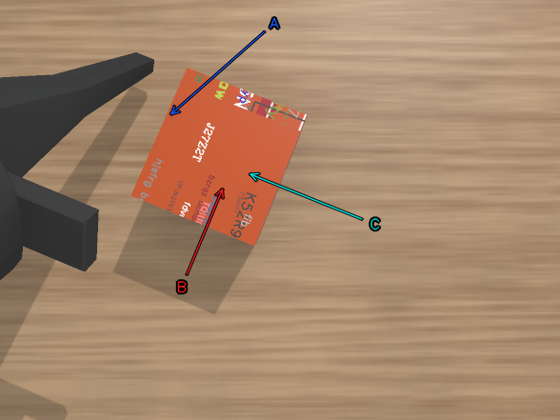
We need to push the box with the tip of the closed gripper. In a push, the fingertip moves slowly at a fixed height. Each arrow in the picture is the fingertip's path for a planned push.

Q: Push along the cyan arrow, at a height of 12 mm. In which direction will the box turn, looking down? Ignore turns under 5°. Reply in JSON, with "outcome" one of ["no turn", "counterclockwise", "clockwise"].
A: {"outcome": "no turn"}
